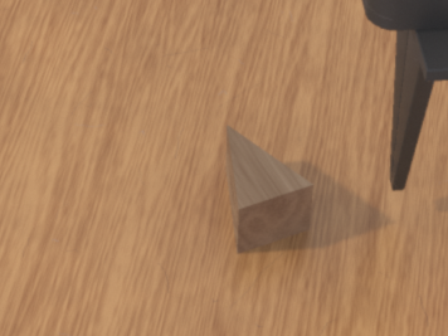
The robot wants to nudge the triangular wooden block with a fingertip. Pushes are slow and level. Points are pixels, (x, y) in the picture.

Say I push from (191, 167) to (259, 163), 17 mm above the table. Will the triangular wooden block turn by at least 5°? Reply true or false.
true
